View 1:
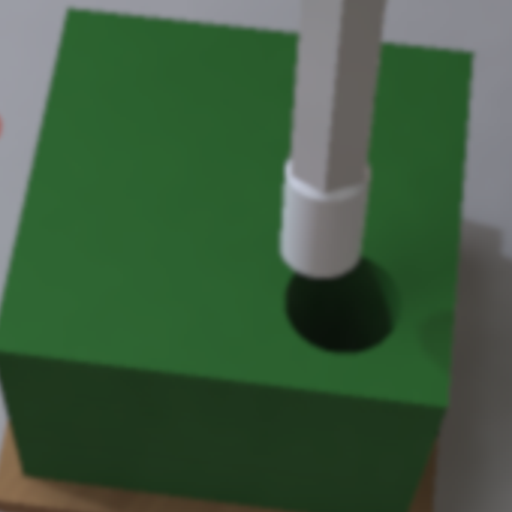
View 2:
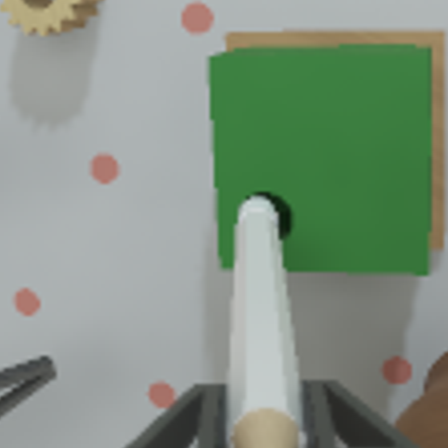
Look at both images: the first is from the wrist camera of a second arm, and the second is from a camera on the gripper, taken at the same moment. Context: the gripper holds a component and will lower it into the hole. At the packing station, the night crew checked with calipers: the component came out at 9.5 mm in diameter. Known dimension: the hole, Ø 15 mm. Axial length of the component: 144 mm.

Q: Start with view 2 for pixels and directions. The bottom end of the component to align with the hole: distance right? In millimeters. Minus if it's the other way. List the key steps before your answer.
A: Leading end at (256, 215), hole at (265, 219)
Gap along the axis ≈ 10.7 mm
Pushed straight in, it lands at (264, 205)
Its miss has a component of 1.0 px left
Scale that way ≈ 3.79 px/mm
Offset = 1.0 / 3.79 = 0.3 mm
Answer: 0.3
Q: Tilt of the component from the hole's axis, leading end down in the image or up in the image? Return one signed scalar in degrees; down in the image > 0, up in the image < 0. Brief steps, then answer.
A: Leading end at (256, 215)
50 mm back along its center line: (258, 266)
If it were straight, that would be at (209, 275)
The difference has a component of 11.2 px up in the image
At about 4.76 px/mm, that's 11.2 / 4.76 = 2.4 mm
Its rear end leans asin(2.4 / 50) = 3° that way, so its leading end points down in the image
Answer: 3
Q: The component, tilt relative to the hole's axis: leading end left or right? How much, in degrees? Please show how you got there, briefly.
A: Leading end at (256, 215)
50 mm back along its center line: (258, 266)
If it were straight, that would be at (209, 275)
The difference has a component of 48.5 px right
At about 4.96 px/mm, that's 48.5 / 4.96 = 9.8 mm
Its rear end leans asin(9.8 / 50) = 11° that way, so its leading end points left
Answer: 11° left
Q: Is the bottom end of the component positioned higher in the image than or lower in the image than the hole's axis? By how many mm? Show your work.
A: Leading end at (256, 215), hole at (265, 219)
Gap along the axis ≈ 10.7 mm
Pushed straight in, it lands at (264, 205)
Its miss has a component of 13.9 px up in the image
Scale that way ≈ 3.67 px/mm
Offset = 13.9 / 3.67 = 3.8 mm
Answer: 3.8 mm higher
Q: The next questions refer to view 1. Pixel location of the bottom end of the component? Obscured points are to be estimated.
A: (320, 254)
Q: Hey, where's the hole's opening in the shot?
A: (342, 302)
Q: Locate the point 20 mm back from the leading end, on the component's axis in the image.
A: (332, 125)
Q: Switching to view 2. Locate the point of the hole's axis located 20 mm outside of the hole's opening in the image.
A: (250, 239)
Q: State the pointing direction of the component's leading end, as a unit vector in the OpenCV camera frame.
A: [0.04, -0.38, 0.92]
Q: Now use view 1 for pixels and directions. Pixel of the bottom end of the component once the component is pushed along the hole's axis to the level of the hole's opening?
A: (313, 299)
